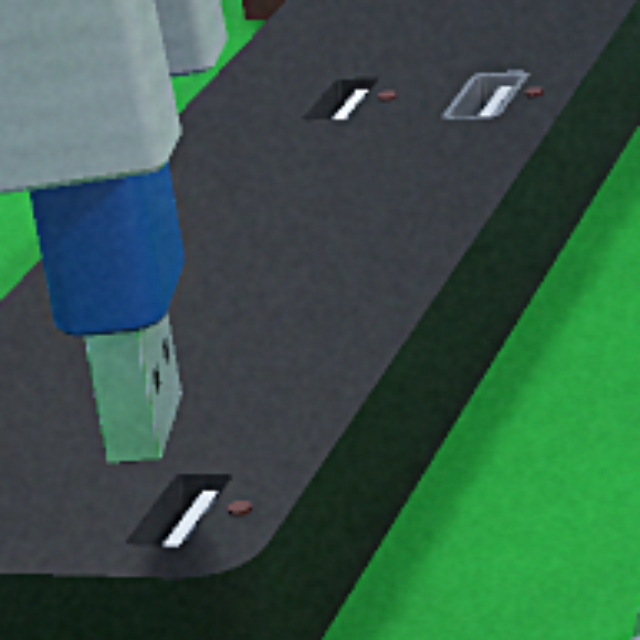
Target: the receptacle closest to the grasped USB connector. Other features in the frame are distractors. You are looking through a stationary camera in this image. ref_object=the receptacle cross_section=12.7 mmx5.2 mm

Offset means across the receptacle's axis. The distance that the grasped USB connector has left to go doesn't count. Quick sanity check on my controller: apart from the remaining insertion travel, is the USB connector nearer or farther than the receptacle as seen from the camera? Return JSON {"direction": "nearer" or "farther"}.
{"direction": "nearer"}

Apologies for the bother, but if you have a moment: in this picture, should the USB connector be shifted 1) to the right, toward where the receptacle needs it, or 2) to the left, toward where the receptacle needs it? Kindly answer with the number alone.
1

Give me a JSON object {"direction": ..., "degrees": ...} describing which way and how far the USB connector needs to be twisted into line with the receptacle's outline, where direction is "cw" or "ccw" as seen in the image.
{"direction": "cw", "degrees": 12.0}

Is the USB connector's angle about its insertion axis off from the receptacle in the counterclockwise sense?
Yes.
